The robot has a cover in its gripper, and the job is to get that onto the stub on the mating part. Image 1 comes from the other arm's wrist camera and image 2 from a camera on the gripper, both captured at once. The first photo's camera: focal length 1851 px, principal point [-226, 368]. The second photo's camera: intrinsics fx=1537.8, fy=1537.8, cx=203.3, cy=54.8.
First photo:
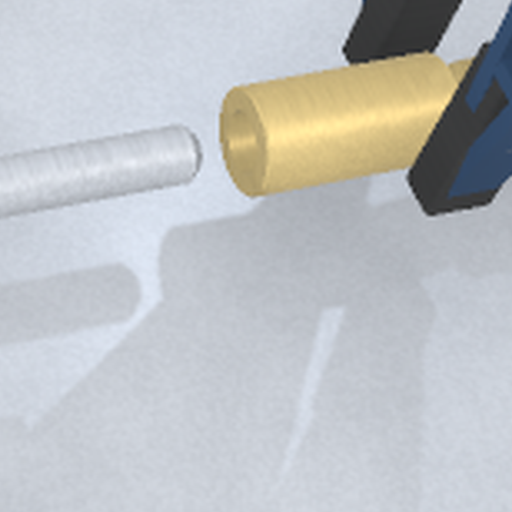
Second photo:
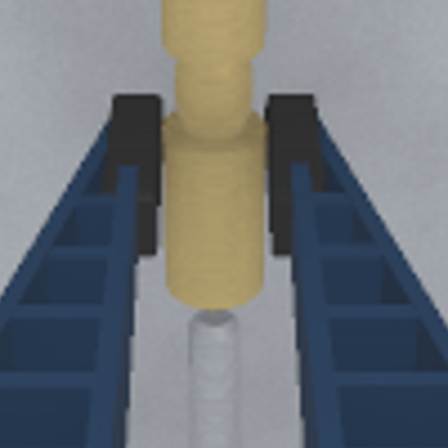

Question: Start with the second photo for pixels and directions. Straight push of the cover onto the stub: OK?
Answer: Yes. It's lined up and straight, so push it straight on.
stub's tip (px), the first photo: [194, 151]
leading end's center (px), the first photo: [242, 142]
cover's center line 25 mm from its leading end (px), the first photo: [432, 107]
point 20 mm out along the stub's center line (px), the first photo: [347, 123]
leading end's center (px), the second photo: [214, 281]
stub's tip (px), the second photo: [214, 317]
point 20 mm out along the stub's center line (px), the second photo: [214, 197]
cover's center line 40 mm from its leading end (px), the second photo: [213, 23]
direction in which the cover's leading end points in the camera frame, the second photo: [0.01, 0.88, 0.47]
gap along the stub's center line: 6.2 mm
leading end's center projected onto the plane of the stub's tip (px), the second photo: [214, 317]
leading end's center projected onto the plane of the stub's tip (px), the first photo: [194, 151]
